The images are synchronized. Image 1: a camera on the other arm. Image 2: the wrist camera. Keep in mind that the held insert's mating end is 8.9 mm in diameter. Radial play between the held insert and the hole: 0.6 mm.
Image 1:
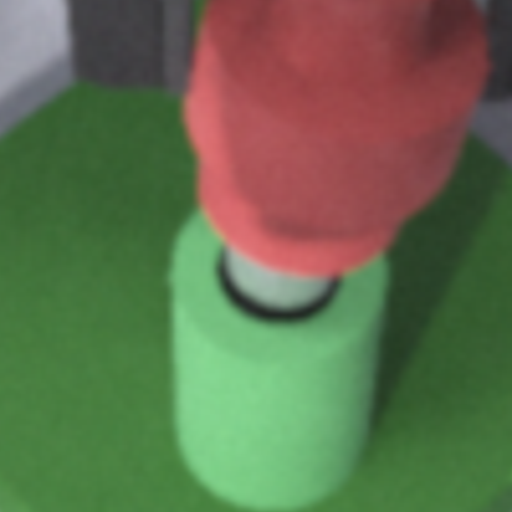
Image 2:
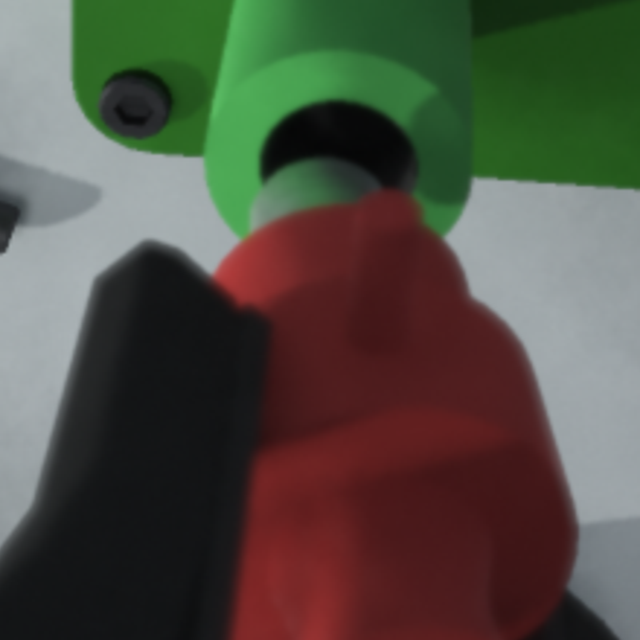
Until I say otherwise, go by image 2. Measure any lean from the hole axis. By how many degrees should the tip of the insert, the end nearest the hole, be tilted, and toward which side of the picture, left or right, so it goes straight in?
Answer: 10° to the right
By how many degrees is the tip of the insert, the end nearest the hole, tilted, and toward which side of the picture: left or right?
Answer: 10° to the left
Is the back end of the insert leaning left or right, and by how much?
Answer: Right, 10°
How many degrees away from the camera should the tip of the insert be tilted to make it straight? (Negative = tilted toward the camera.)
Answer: 2°
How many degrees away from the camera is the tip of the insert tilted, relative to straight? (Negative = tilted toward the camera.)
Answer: -2°
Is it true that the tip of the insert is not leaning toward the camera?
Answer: No
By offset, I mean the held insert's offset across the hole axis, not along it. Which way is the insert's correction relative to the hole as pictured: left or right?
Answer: Right
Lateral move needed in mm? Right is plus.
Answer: 1 mm
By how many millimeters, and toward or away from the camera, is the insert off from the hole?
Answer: 1 mm away from the camera.
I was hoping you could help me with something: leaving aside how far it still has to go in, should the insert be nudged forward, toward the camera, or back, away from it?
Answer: forward
